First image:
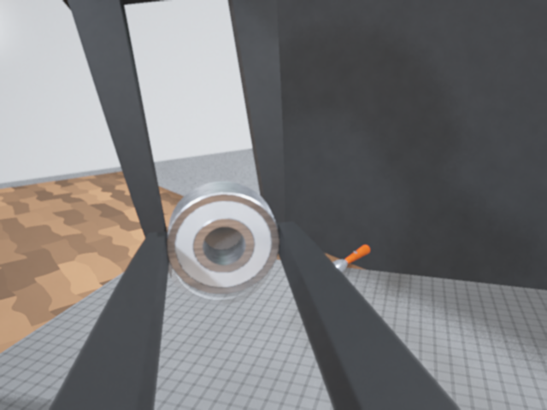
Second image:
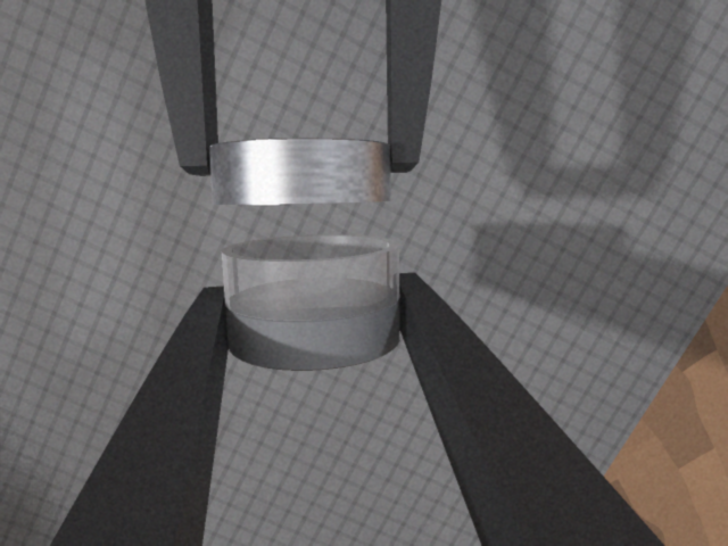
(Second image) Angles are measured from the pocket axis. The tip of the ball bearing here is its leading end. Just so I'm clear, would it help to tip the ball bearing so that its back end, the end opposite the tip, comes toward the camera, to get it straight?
Yes
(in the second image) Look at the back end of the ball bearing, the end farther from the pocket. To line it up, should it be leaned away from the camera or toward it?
Toward it
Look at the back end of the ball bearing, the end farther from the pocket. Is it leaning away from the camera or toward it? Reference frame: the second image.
Away
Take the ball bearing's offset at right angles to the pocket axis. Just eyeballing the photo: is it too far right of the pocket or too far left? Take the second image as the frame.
It's too far left.
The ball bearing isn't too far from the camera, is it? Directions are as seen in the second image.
No, it isn't.
